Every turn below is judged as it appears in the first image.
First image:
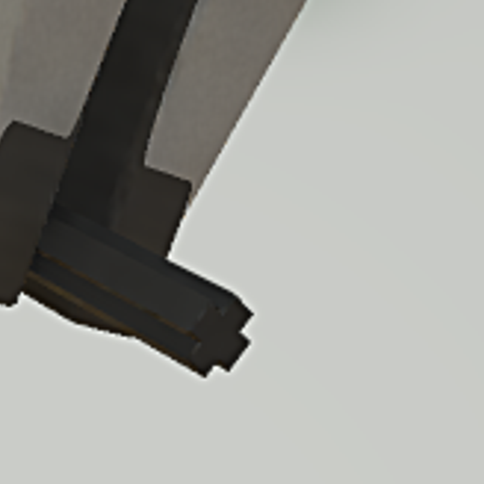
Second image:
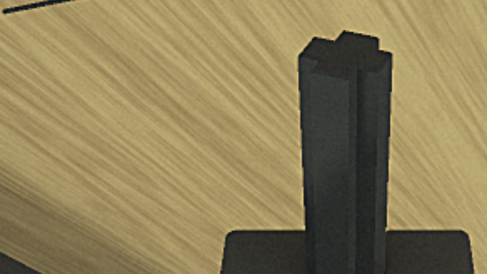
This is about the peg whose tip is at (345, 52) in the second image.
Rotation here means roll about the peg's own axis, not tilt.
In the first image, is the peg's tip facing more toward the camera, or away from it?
Toward
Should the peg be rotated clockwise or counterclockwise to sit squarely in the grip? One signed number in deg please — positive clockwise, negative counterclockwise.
-22
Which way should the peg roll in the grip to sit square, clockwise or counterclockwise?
Counterclockwise
